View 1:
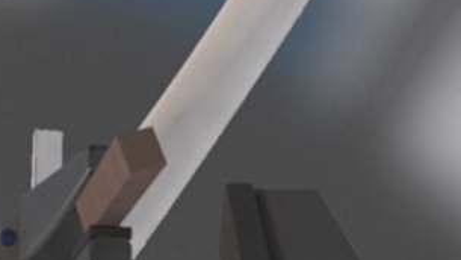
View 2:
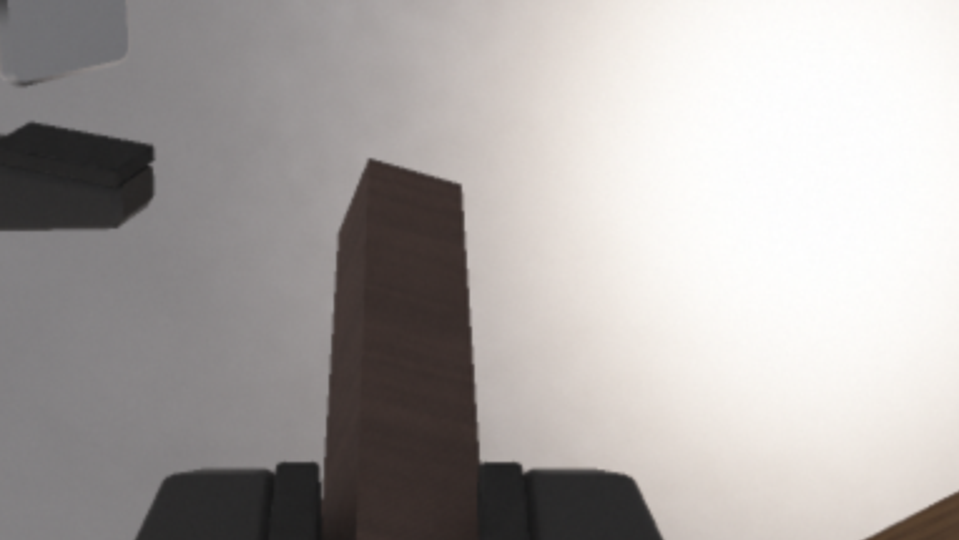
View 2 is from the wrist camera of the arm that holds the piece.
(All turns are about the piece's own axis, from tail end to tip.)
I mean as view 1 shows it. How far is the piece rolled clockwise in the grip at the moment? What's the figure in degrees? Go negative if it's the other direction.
-19.1
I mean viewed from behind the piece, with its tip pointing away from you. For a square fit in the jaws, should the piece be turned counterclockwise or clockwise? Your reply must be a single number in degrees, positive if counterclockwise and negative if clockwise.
+19.1
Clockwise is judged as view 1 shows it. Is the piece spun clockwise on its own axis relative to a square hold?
no
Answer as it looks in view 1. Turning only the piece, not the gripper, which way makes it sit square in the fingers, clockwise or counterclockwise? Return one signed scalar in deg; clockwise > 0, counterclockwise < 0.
+19.1
